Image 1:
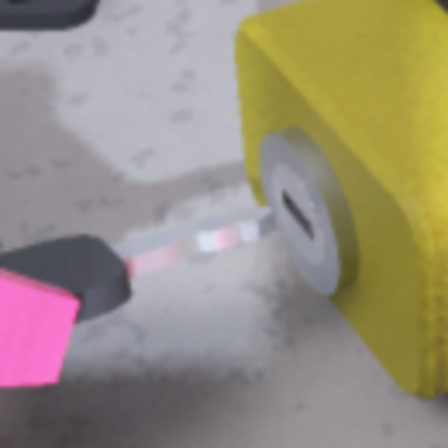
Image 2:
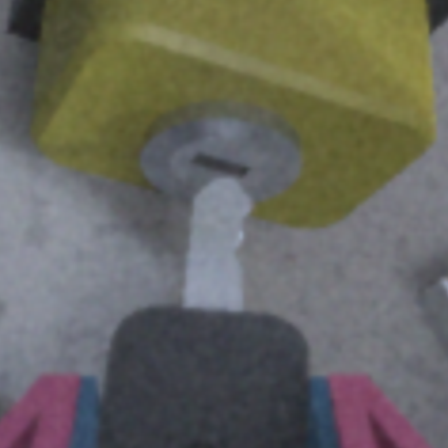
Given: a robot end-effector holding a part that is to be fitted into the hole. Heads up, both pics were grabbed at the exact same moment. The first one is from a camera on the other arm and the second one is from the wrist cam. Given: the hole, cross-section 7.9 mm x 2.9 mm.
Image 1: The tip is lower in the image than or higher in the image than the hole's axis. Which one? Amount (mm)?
Higher, 0.8 mm

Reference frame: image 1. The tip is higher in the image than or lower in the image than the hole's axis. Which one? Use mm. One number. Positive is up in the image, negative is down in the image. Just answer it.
0.8

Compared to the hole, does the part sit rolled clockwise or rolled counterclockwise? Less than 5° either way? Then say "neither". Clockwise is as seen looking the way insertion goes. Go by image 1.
Counterclockwise

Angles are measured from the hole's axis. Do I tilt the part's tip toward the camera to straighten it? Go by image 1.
No.

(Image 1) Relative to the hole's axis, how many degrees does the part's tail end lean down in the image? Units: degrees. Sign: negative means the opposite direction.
-4.4

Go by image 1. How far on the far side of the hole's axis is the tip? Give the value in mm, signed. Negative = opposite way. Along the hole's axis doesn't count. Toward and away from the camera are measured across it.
-0.9

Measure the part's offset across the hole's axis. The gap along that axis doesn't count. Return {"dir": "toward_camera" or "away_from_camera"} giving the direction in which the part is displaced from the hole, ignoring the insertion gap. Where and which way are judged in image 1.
{"dir": "toward_camera"}
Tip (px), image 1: [272, 217]
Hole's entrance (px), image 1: [297, 214]
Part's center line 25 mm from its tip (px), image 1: [64, 278]
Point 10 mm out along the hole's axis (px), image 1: [222, 243]
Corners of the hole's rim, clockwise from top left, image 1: [282, 187], [312, 224], [313, 242], [283, 205]
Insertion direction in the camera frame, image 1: [0.83, -0.32, 0.46]
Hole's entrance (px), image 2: [220, 165]
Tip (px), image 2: [225, 183]
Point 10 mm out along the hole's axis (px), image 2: [219, 232]
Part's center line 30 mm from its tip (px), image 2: [205, 400]
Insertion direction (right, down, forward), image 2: [0.03, -0.90, 0.44]
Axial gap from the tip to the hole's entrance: 3.4 mm
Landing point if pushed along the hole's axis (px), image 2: [225, 161]
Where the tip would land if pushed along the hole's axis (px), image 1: [297, 207]

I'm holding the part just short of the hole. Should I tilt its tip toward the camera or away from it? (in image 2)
Toward the camera.
